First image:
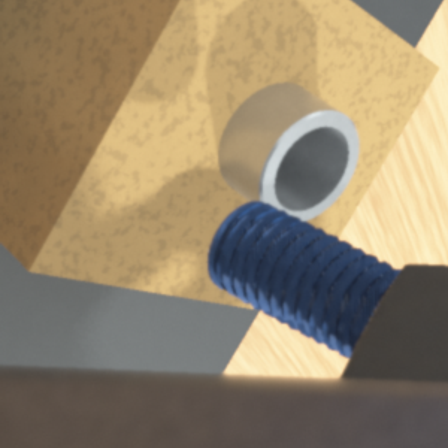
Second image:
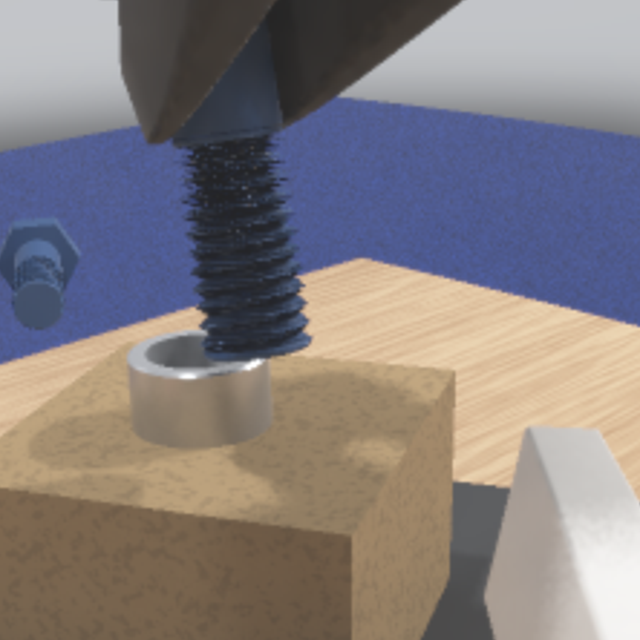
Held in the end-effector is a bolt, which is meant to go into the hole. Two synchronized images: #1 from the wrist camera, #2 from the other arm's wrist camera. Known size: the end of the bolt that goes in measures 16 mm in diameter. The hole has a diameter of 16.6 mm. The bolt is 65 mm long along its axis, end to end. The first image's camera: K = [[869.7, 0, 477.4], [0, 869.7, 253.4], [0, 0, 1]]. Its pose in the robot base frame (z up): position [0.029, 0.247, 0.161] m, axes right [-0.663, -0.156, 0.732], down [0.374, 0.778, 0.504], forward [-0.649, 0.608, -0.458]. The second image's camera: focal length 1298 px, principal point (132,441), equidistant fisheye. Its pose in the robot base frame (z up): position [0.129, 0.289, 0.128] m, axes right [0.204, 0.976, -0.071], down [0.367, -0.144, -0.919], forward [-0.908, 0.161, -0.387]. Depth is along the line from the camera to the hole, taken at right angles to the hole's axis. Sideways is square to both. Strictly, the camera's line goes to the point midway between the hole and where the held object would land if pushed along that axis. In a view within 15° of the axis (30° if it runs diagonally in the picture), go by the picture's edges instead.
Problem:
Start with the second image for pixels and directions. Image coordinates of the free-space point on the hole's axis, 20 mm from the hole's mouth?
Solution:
(190,225)

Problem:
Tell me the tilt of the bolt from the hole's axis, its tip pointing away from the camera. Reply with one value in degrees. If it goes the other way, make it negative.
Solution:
-9

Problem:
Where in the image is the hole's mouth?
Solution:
(198,350)

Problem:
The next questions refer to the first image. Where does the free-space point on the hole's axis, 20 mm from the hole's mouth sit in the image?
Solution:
(391,225)

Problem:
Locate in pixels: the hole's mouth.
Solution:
(312,169)

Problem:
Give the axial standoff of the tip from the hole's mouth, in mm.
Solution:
5.6

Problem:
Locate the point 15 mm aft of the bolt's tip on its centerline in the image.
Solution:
(313,282)

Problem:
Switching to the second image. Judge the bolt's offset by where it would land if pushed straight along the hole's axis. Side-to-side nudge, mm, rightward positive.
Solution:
-8.8 mm

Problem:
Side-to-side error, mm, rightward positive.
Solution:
8.8 mm

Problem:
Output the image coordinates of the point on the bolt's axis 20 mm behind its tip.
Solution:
(238,210)

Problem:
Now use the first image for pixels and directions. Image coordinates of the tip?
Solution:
(241,244)

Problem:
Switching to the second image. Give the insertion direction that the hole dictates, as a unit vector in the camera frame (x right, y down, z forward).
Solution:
[0.07, 0.92, 0.39]

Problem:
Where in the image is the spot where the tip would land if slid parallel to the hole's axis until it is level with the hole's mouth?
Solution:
(259,387)

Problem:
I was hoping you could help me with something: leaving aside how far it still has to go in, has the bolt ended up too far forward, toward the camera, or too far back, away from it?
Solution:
forward

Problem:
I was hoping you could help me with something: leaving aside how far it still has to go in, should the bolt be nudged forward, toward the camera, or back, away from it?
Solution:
back

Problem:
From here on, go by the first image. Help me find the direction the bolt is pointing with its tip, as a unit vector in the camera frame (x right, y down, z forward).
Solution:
[-0.84, -0.39, 0.37]

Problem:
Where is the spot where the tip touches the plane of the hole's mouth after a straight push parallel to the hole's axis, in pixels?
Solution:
(220,227)

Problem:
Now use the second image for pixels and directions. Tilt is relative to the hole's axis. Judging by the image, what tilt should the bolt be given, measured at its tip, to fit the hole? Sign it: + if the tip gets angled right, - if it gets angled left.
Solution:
-5°

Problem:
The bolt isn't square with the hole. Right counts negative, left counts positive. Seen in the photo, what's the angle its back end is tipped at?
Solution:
5°

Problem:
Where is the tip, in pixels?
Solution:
(258,350)
